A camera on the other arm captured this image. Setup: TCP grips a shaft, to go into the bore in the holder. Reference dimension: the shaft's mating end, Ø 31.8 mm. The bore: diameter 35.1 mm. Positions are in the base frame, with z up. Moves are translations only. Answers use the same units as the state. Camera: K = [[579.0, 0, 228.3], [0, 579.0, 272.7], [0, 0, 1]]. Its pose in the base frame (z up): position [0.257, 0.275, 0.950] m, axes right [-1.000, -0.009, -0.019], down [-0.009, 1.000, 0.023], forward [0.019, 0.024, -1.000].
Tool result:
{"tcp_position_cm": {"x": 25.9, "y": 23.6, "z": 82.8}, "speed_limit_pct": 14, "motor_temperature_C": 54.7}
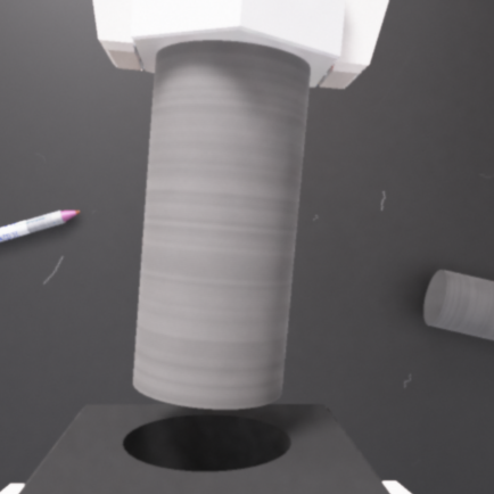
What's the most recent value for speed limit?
14%

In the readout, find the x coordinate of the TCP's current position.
25.9 cm

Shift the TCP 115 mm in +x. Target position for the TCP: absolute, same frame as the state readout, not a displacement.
{"x": 37.4, "y": 23.6, "z": 82.8}

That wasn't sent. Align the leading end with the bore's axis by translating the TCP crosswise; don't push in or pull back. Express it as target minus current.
{"x": 0.0, "y": 0.0, "z": 0.3}
